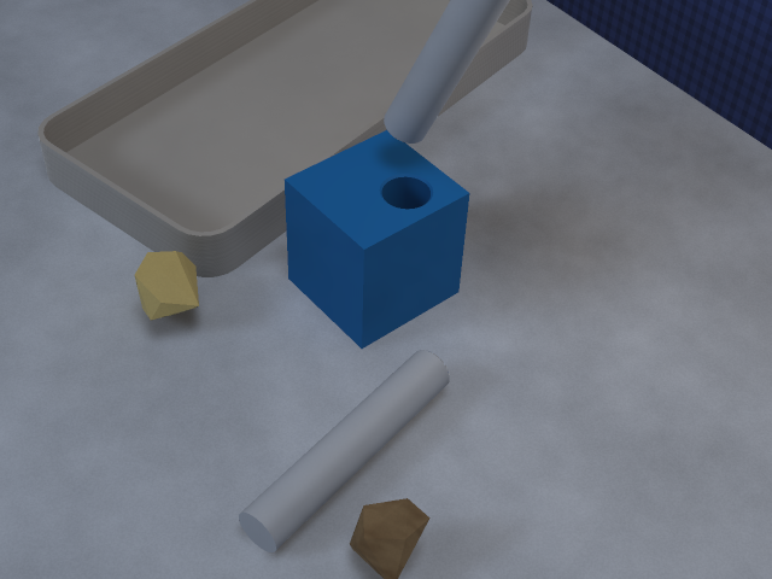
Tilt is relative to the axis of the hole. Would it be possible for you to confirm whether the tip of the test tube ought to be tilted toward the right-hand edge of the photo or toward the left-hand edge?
It ought to be tilted toward the right-hand edge.
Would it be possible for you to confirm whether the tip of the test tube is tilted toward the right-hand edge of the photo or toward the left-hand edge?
It is tilted toward the left-hand edge.
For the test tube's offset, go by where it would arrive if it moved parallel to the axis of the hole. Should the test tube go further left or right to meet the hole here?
right
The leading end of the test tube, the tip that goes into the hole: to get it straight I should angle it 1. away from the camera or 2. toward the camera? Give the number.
2
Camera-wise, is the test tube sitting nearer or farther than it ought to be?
farther
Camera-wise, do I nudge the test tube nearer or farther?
nearer
